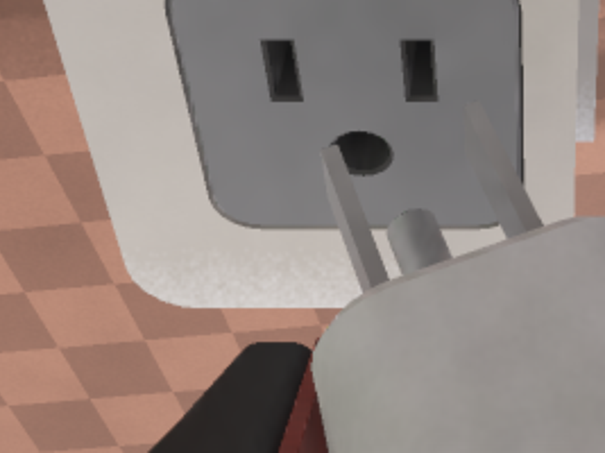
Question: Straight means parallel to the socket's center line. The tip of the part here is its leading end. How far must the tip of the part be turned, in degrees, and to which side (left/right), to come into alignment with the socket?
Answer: 24 degrees, right
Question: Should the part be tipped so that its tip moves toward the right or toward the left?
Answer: Its tip should move toward the right.
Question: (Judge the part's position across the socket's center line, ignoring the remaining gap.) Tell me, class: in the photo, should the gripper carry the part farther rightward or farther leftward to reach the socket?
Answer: It should carry it farther leftward.
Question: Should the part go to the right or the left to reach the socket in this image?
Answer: The left
